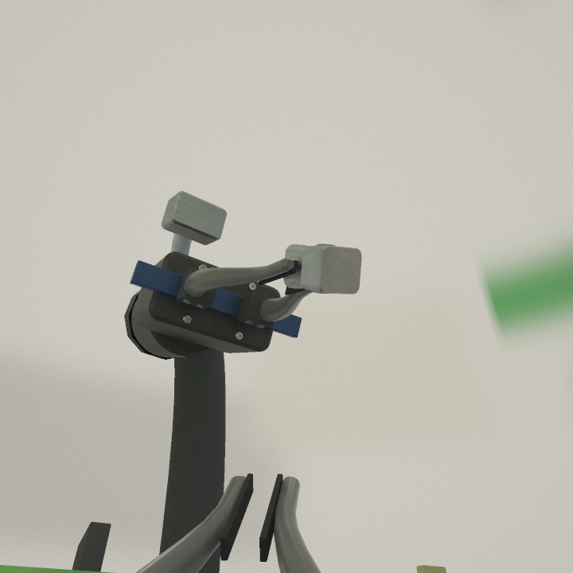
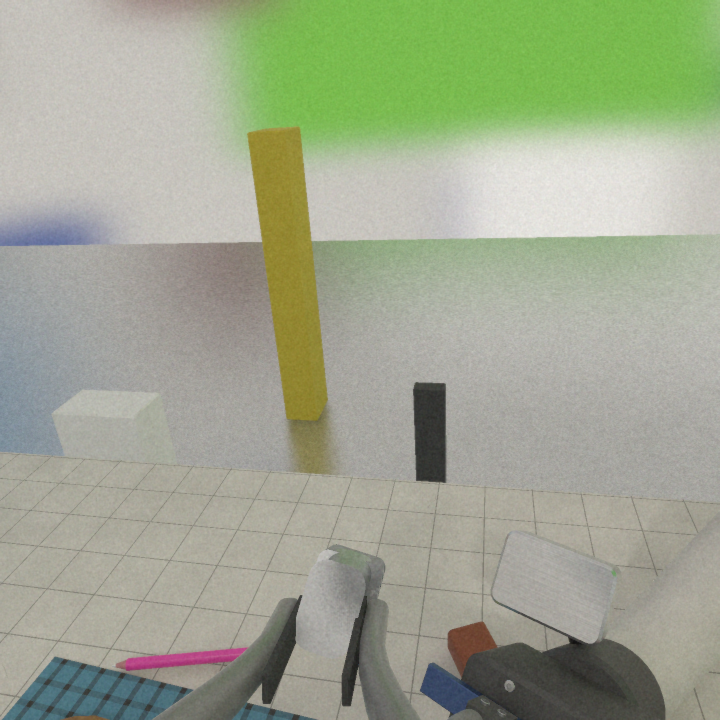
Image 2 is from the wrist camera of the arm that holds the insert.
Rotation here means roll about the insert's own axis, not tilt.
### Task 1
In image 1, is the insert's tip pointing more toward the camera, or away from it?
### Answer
Toward
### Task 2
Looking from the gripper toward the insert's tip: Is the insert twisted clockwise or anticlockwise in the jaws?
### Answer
Clockwise
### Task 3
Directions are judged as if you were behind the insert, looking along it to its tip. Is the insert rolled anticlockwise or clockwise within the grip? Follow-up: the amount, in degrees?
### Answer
17 degrees clockwise
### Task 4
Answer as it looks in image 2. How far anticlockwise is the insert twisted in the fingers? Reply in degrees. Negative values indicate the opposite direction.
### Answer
-17
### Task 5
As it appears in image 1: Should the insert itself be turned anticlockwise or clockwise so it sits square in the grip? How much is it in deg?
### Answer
17 degrees clockwise
